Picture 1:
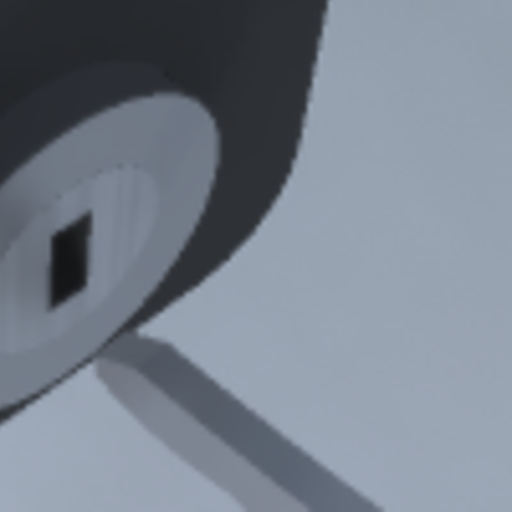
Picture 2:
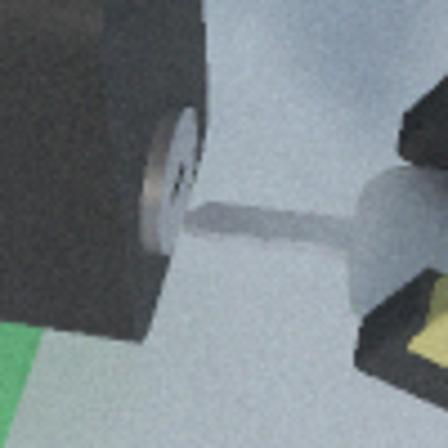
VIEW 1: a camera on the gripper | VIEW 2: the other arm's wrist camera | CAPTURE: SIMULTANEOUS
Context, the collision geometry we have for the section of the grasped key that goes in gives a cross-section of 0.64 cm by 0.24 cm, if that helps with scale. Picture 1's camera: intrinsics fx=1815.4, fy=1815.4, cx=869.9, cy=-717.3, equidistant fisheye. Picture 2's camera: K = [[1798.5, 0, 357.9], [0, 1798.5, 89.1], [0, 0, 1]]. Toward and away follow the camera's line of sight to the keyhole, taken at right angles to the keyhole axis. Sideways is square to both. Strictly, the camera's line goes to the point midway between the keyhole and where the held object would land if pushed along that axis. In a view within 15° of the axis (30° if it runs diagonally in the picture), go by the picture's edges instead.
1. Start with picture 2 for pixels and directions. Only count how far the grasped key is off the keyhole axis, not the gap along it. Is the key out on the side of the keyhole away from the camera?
No
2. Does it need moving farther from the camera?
Yes.
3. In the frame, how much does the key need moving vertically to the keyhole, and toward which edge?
5.7 mm, toward the top edge
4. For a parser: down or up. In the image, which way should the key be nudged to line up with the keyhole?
up
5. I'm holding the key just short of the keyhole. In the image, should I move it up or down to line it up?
up
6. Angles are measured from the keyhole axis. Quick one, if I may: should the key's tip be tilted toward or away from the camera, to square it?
Away
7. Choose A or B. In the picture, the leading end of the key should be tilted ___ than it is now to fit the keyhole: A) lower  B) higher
B
